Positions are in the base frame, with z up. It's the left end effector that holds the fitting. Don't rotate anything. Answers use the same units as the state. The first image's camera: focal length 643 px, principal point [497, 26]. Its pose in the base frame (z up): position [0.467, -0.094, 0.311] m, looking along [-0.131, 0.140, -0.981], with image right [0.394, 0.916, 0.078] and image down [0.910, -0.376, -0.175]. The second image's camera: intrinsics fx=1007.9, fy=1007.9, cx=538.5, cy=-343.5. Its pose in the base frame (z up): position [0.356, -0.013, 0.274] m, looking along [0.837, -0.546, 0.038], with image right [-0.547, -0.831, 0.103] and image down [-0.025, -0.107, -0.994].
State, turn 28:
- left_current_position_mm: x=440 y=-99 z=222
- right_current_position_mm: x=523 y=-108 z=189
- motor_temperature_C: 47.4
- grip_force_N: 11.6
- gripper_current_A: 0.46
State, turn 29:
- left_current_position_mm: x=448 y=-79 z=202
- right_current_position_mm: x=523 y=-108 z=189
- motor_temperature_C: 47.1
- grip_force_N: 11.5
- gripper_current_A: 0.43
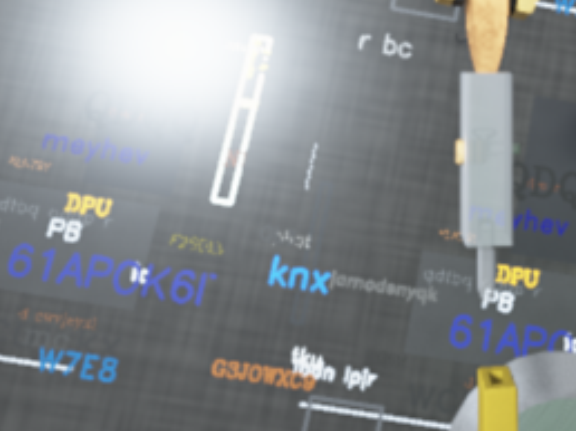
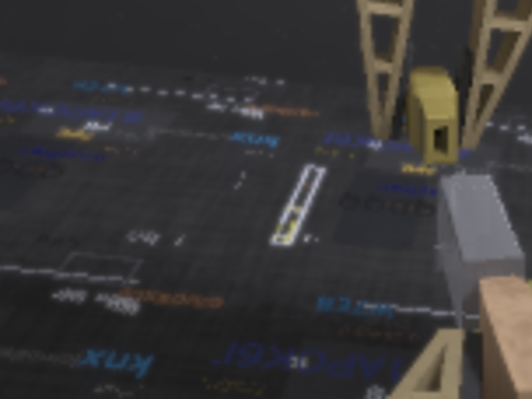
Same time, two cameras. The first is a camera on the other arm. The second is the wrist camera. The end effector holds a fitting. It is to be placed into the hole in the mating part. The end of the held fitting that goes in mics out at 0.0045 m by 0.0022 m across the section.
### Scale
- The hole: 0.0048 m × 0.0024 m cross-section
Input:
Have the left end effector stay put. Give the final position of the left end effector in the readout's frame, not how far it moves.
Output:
x=448 y=-79 z=202
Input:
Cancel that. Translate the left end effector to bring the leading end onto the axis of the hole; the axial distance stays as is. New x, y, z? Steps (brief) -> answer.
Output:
Now at x=448 y=-79 z=202
Move by x=1 y=1 z=3
x: 448 + 1 = 449
y: -79 + 1 = -78
z: 202 + 3 = 205
So: x=449 y=-78 z=205
